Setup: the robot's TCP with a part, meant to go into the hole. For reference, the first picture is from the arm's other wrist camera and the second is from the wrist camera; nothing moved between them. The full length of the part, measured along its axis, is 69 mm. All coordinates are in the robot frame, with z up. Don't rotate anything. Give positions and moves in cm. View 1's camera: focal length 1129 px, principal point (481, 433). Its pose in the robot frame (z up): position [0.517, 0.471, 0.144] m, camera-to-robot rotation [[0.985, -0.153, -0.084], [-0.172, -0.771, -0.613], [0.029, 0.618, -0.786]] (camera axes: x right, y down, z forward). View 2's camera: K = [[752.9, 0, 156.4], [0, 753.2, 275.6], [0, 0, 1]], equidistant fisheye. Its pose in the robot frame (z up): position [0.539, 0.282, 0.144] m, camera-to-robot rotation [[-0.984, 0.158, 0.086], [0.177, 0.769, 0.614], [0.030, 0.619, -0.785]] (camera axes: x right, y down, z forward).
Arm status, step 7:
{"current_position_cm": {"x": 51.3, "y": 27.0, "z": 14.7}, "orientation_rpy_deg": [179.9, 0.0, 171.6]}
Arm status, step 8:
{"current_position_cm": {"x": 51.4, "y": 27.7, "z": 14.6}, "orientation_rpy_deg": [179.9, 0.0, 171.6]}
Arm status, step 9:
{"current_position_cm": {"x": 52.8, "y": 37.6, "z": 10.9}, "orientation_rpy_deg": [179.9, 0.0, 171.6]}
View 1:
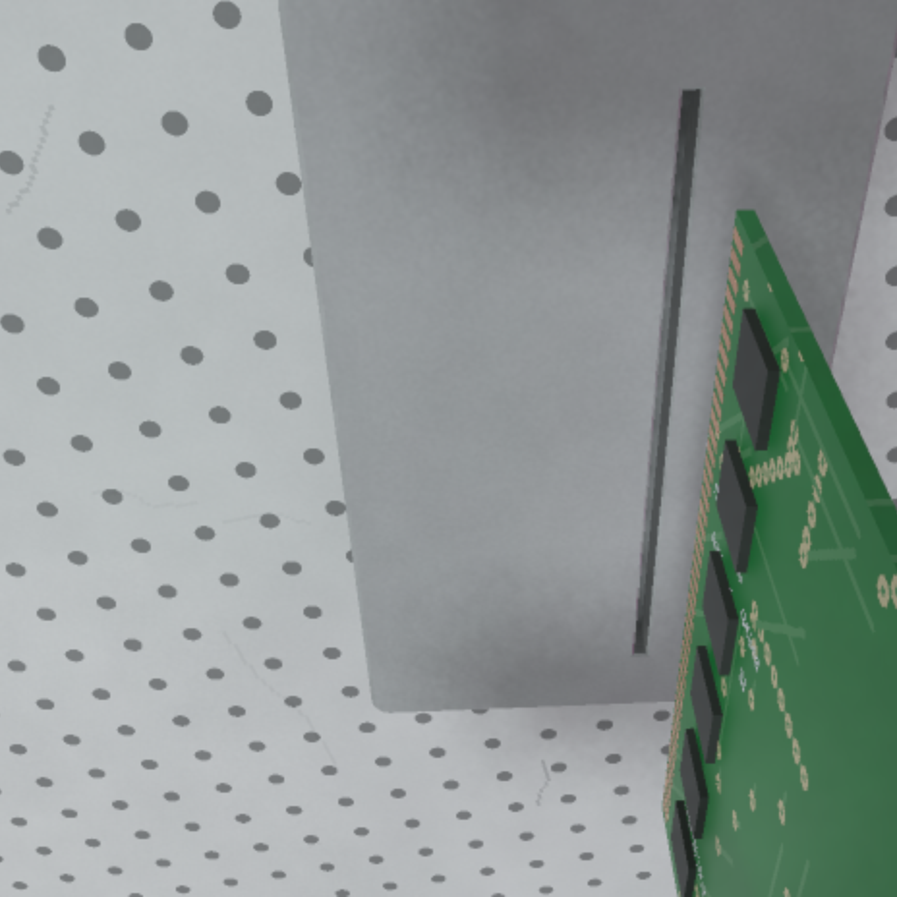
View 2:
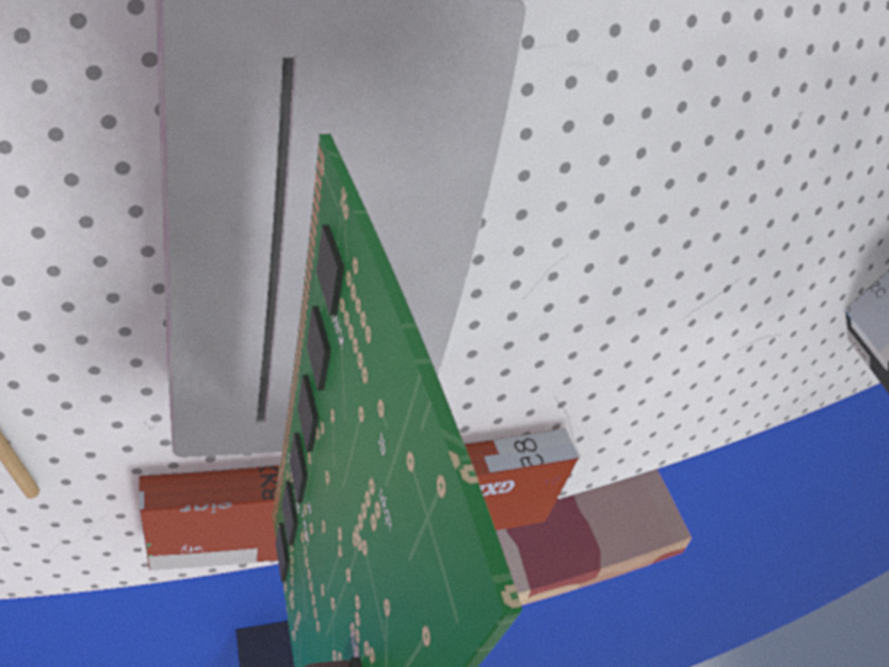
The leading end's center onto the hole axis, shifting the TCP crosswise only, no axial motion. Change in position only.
{"x": 0.0, "y": 0.0, "z": 0.0}
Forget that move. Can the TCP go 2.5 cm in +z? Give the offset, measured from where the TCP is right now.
{"x": 0.0, "y": 0.0, "z": 2.5}
